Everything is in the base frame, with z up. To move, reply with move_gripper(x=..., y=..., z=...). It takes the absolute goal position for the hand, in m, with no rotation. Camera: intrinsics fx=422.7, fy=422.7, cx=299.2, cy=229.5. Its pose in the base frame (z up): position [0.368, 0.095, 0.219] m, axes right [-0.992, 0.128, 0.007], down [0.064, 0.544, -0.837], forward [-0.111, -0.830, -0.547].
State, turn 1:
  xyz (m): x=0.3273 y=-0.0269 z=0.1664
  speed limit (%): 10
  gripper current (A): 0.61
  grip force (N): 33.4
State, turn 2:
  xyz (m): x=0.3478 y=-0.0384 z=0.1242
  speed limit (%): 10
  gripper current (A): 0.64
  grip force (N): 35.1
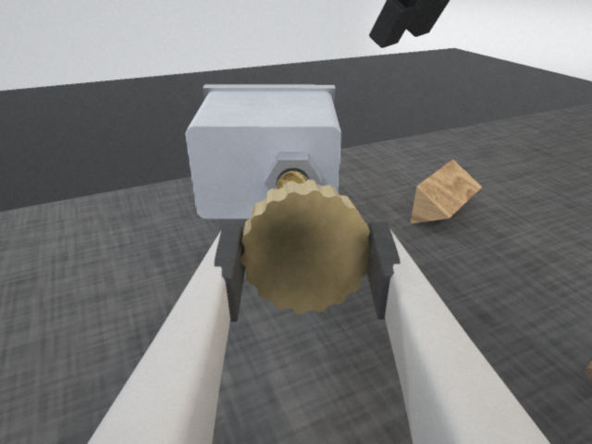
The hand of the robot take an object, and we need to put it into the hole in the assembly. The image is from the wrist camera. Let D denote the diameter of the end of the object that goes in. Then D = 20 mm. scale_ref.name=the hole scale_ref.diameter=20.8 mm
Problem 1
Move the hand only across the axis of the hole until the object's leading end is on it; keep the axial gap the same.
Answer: move_gripper(x=0.3478, y=-0.0384, z=0.1242)
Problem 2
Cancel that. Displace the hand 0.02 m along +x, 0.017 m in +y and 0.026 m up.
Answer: move_gripper(x=0.3678, y=-0.0214, z=0.1502)
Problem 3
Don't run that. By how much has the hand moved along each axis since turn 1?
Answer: x=0.0205 y=-0.0115 z=-0.0422
